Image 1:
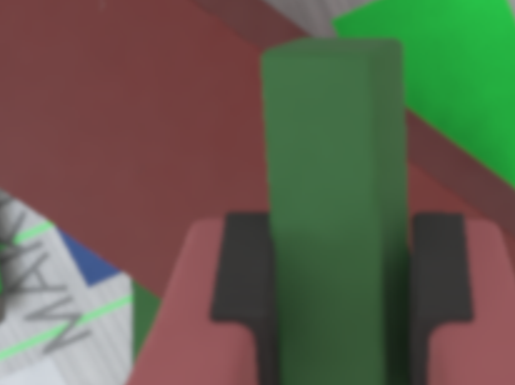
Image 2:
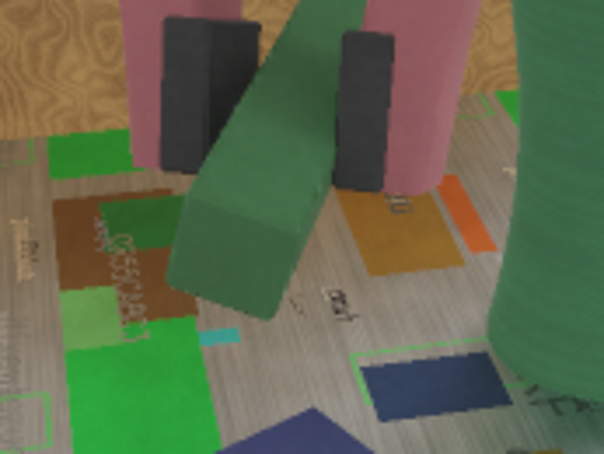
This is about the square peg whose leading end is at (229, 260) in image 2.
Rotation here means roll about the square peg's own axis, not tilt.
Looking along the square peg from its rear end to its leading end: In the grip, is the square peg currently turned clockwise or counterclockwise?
counterclockwise

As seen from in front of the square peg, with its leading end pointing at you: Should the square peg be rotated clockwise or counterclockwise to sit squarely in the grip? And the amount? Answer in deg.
17 degrees counterclockwise

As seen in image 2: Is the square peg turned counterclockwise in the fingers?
no

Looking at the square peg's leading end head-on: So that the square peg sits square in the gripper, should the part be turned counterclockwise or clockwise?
counterclockwise
